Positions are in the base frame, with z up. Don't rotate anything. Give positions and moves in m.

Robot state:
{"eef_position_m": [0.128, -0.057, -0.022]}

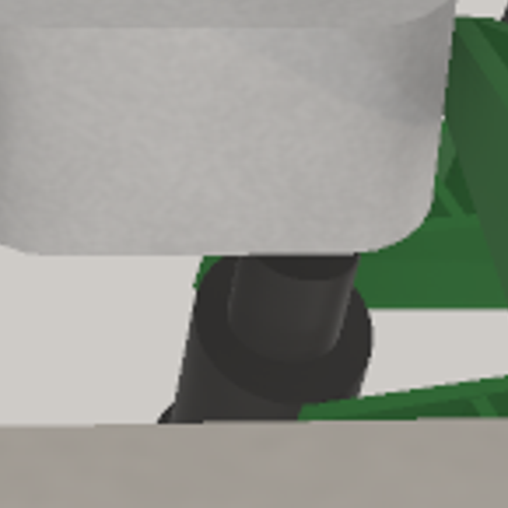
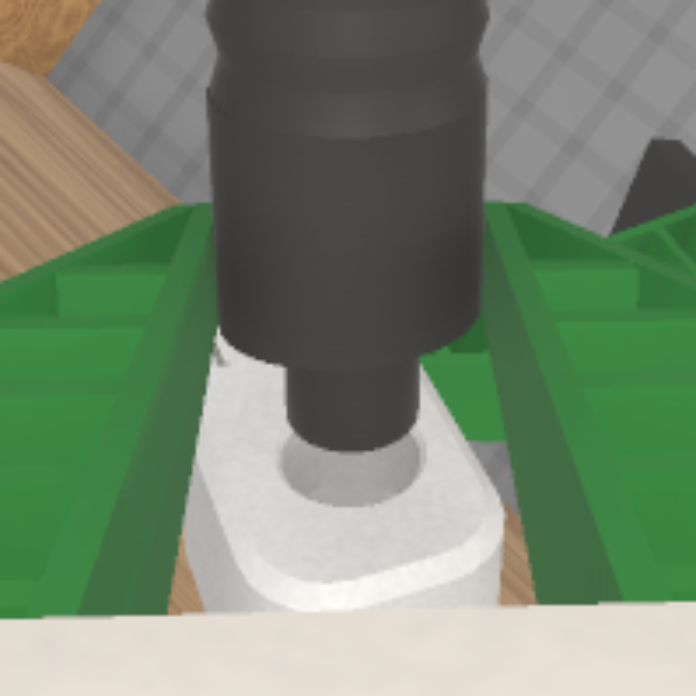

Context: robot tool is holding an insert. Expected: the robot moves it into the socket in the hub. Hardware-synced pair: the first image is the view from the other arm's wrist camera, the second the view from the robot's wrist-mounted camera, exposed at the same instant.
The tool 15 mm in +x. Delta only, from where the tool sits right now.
[0.015, 0.000, 0.000]
